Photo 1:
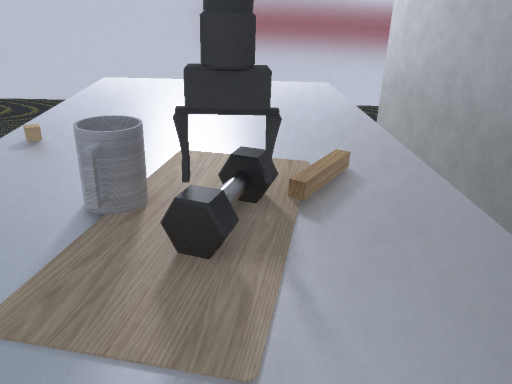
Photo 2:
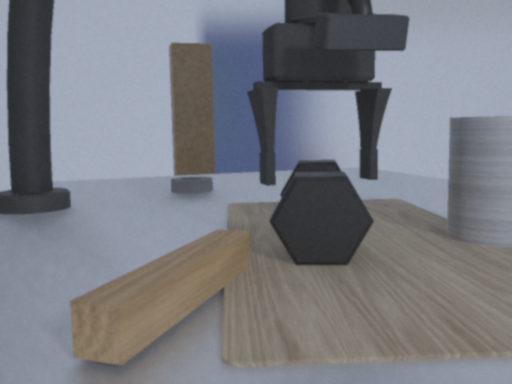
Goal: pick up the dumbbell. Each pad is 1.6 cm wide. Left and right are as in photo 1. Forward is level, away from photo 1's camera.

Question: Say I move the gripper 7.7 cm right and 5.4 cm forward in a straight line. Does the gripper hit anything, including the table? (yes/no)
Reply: yes
